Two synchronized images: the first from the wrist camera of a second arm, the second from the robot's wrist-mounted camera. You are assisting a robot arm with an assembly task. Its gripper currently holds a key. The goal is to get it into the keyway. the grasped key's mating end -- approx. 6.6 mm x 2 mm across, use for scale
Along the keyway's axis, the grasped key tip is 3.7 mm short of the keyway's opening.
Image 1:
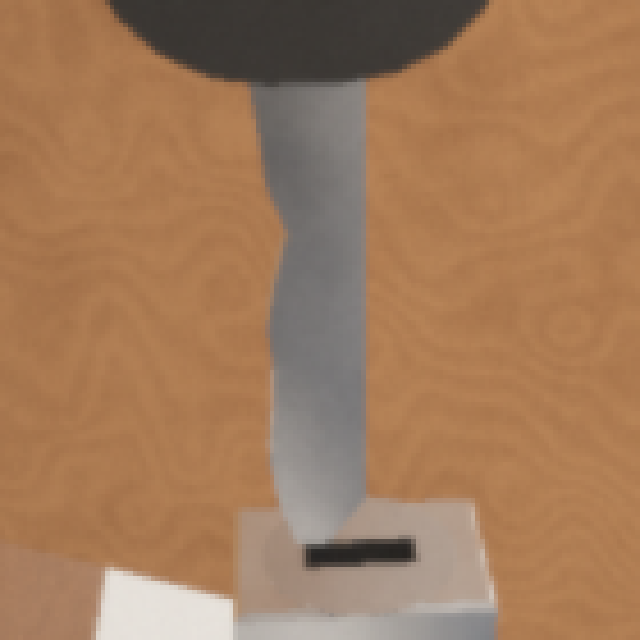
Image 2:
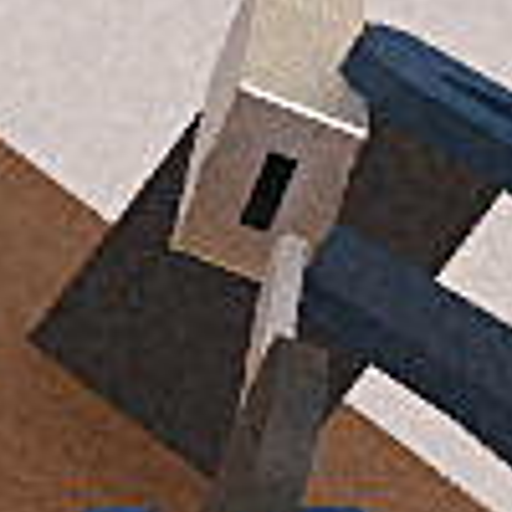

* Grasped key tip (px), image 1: (311, 534)
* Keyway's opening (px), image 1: (360, 553)
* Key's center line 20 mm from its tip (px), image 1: (306, 234)
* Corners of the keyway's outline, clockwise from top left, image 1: (302, 543), (414, 538), (418, 563), (304, 569)
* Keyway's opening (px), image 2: (268, 192)
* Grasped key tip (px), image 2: (284, 255)
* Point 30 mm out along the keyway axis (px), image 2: (249, 362)
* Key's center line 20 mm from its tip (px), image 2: (264, 370)
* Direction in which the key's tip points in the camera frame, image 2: [0.06, -0.22, 0.97]
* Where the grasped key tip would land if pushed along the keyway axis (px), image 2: (285, 236)
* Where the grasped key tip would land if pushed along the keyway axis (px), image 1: (312, 584)
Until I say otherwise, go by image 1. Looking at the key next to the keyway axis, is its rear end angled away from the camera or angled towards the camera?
Away
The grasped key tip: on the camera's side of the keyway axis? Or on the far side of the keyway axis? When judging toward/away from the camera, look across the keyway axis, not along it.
Camera's side
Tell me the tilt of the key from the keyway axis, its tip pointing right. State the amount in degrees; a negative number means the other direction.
+0.7
